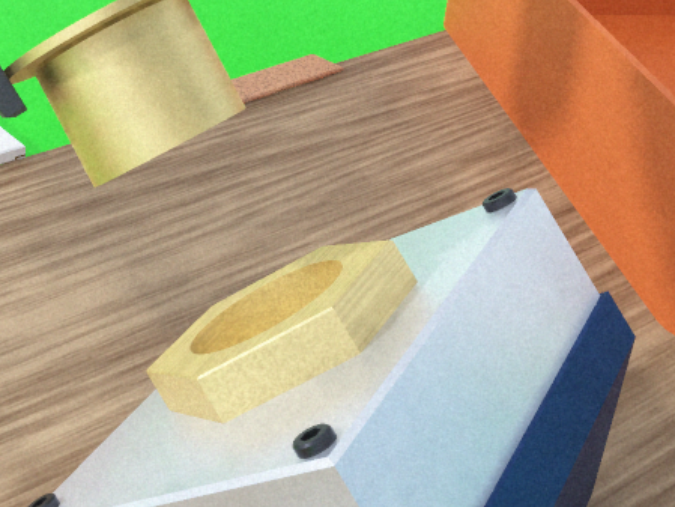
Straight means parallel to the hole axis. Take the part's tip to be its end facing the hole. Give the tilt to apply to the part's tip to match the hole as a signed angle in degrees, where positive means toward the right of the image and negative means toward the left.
+3°

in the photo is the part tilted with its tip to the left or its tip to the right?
left

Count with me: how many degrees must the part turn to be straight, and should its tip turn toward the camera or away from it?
4 degrees, away from the camera.
